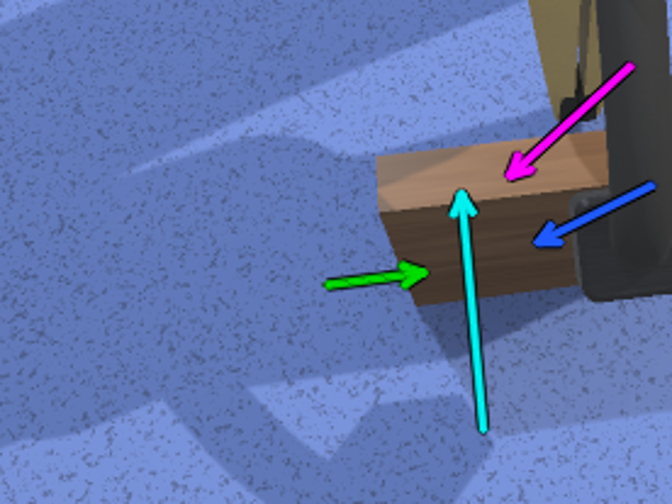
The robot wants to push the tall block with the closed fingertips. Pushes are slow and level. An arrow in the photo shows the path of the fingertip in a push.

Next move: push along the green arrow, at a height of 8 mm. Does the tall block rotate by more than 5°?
No.

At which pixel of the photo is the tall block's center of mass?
(510, 225)

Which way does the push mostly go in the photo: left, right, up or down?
right

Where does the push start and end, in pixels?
From (328, 284) to (422, 272)
